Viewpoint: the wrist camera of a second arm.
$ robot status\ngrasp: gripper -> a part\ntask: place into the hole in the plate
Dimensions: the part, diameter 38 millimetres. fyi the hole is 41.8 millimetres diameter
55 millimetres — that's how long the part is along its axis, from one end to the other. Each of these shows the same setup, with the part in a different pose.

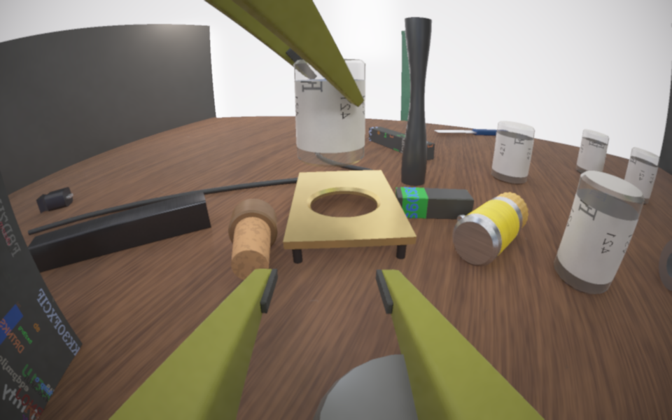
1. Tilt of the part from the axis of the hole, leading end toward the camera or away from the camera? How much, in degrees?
Away, 1.0°
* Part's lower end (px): (330,157)
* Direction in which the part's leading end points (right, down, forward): [0.01, 0.89, 0.45]

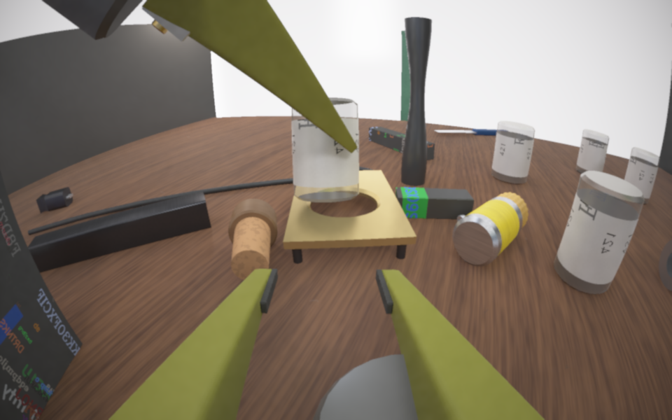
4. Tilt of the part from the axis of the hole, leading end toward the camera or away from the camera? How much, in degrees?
Toward, 12.9°
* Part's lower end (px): (326,196)
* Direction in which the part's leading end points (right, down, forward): [0.02, 0.97, 0.22]

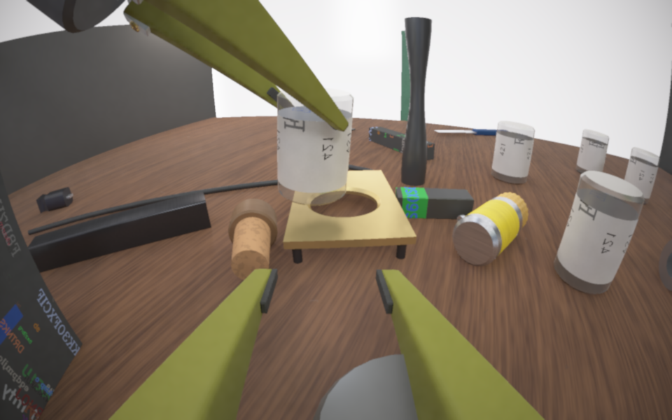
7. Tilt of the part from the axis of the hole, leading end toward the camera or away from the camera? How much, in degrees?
Away, 4.4°
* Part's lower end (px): (312,190)
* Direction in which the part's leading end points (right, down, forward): [-0.06, 0.86, 0.50]

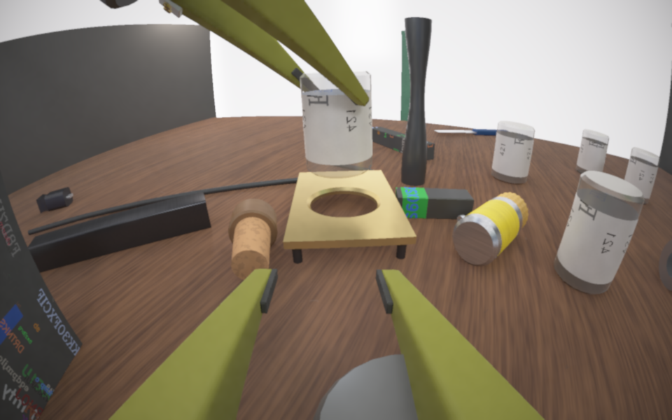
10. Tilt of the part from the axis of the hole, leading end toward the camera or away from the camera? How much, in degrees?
Away, 2.0°
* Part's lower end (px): (339,167)
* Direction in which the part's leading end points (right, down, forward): [0.04, 0.88, 0.47]

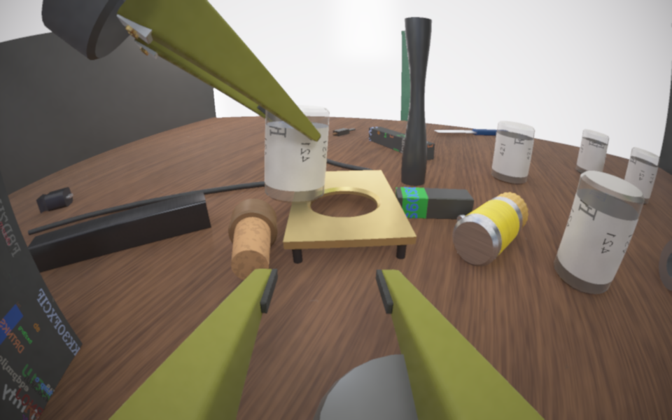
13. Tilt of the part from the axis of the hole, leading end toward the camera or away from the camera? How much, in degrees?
Toward, 2.9°
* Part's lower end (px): (294,193)
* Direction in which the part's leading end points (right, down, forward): [-0.07, 0.92, 0.38]

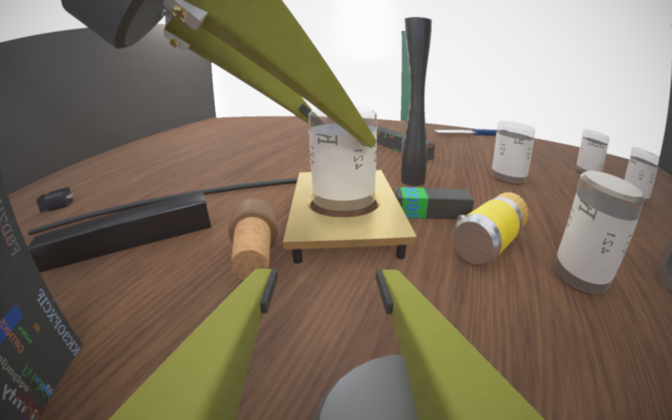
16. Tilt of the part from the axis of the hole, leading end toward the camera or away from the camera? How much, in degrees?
0.0°
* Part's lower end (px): (343,200)
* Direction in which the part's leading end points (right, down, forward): [0.02, 0.90, 0.44]
